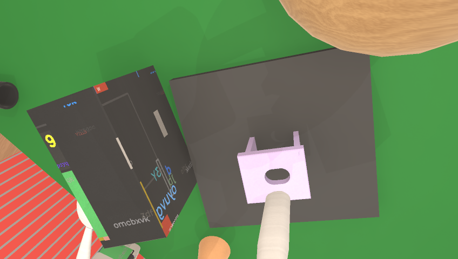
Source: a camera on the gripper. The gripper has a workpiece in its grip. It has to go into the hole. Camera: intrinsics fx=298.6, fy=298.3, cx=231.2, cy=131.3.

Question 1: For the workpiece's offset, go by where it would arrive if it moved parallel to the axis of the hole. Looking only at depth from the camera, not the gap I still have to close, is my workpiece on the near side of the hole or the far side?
It's on the far side.
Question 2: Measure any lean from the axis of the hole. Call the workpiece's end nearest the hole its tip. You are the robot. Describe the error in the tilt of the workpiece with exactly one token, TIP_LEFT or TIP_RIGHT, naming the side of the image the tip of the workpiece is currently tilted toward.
TIP_RIGHT
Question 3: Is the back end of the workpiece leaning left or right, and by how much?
Left, 2°
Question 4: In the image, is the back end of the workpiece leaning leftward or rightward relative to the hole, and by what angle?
Leftward, 2°
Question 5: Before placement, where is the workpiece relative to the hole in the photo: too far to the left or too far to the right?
It's too far to the right.
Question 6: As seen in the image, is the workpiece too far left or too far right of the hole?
Too far right
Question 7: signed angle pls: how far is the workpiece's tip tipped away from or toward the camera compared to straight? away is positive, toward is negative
+3°
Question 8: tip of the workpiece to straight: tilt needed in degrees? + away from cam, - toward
-3°
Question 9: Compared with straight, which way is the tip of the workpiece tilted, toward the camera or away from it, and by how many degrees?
Away from the camera, 3°
